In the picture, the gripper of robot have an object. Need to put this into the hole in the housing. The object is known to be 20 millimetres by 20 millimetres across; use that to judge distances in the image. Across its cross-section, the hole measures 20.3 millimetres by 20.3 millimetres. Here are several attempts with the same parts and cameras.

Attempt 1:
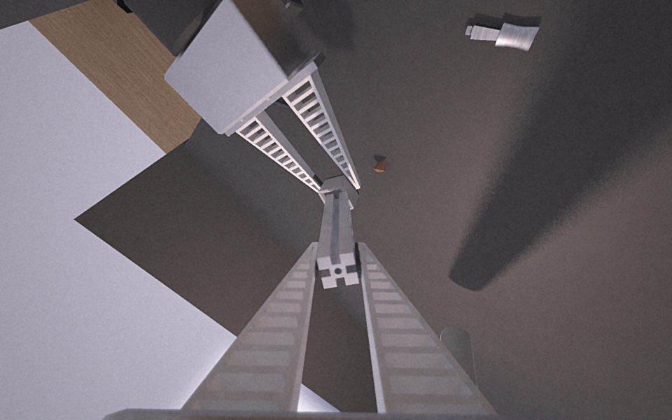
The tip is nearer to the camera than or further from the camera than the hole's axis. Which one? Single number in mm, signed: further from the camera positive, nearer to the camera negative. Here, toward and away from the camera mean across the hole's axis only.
-5

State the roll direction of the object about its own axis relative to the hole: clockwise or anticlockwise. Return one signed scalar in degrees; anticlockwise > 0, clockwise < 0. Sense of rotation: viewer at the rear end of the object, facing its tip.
-12
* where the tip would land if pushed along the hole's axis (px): (340, 198)

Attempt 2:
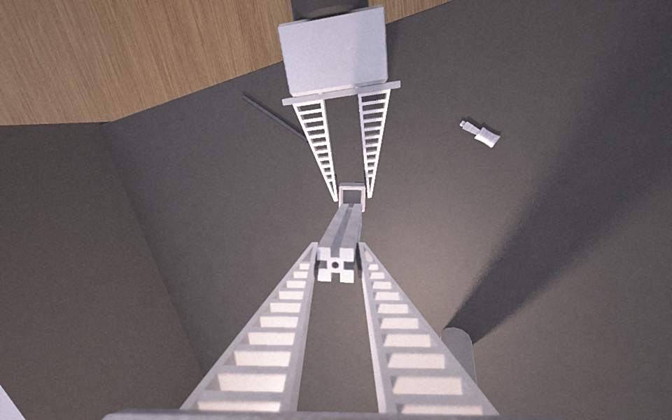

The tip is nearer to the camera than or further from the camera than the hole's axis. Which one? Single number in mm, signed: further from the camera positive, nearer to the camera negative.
5

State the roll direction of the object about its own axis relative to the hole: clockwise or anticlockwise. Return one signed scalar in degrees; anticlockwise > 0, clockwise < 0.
2
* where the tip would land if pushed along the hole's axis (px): (351, 203)

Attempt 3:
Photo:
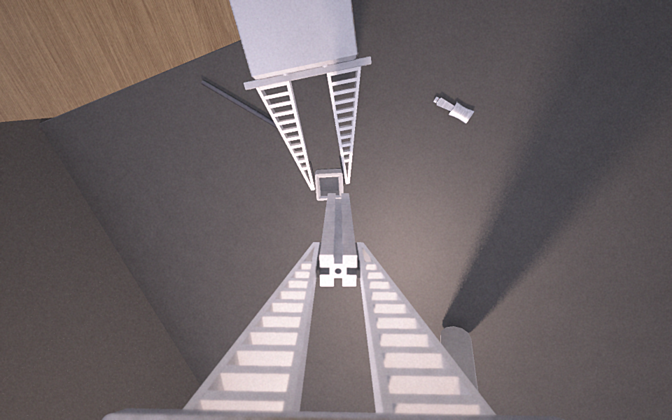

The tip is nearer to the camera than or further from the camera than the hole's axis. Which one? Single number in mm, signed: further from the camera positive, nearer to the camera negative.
9

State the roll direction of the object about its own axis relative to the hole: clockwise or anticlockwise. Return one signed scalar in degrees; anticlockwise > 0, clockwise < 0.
-3
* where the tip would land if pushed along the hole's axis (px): (337, 194)

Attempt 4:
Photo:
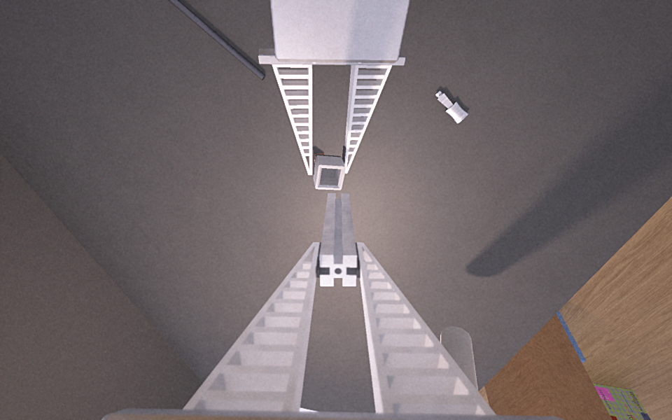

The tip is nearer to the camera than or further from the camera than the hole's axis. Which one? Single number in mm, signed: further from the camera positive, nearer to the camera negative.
9

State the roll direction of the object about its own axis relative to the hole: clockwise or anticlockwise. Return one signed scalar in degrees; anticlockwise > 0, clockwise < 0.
8
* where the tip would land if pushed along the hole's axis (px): (332, 184)

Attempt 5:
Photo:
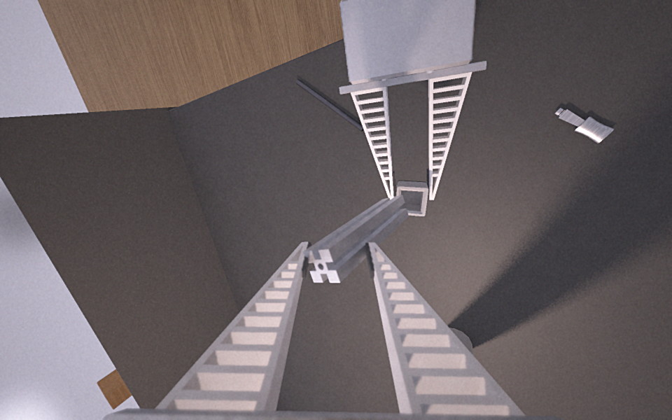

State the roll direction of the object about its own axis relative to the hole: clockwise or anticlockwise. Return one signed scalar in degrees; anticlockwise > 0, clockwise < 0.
22
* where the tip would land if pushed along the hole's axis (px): (396, 200)

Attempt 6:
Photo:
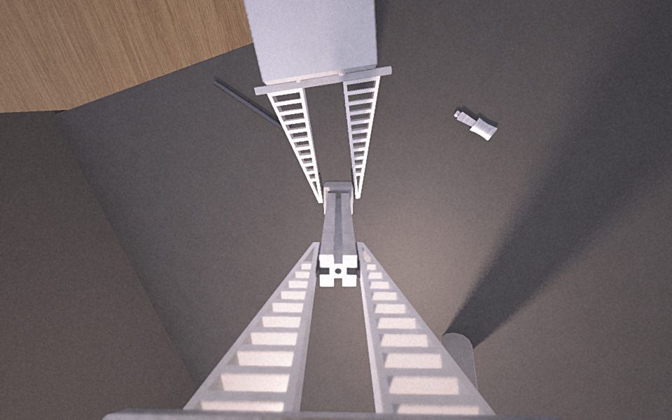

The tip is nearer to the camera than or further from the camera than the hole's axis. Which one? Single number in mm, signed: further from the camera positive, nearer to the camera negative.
0

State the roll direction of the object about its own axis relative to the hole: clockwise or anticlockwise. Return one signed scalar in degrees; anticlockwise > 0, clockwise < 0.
0
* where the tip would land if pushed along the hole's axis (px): (338, 201)
